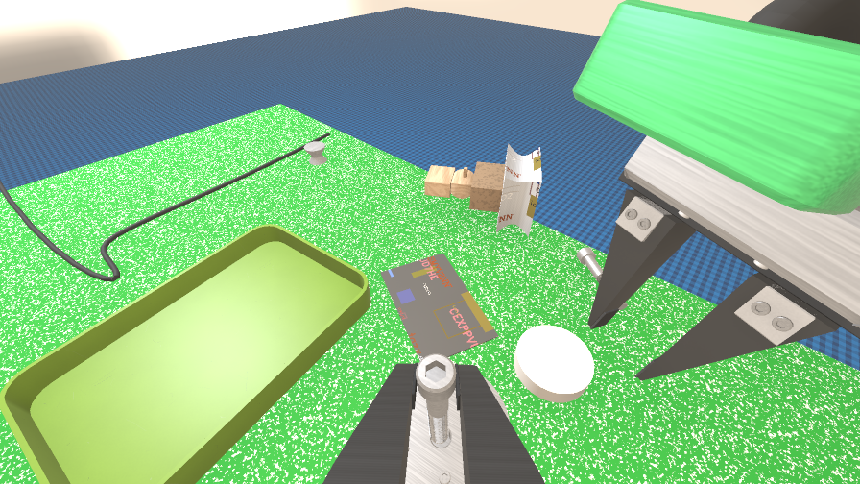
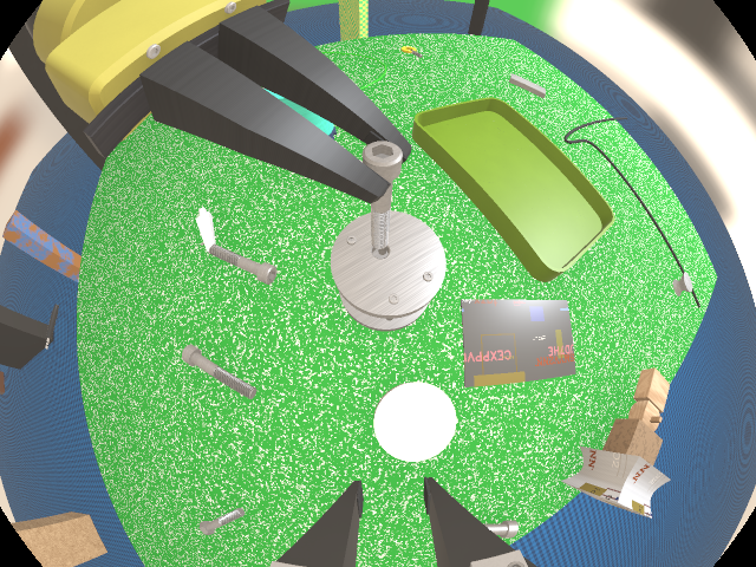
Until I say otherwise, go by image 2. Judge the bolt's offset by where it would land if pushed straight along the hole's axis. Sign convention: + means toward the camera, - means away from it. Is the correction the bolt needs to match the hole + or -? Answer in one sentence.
The correction is +.
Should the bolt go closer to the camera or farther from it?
Closer
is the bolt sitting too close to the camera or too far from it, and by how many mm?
too far from the camera, 1 mm
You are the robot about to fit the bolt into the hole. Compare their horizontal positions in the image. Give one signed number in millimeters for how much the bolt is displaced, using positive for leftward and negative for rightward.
+1 mm
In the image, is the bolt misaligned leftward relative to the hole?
Yes
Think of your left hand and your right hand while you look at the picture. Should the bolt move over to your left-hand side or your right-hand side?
It should move over to the right-hand side.
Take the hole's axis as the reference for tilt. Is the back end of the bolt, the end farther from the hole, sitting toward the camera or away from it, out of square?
Away from it
